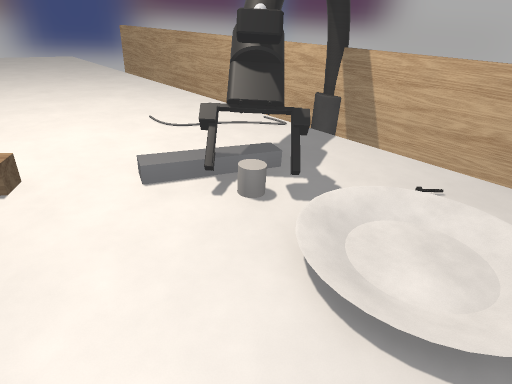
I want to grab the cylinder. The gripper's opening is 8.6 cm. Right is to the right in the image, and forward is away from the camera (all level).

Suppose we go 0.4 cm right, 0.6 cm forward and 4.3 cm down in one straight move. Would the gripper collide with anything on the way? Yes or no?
Yes
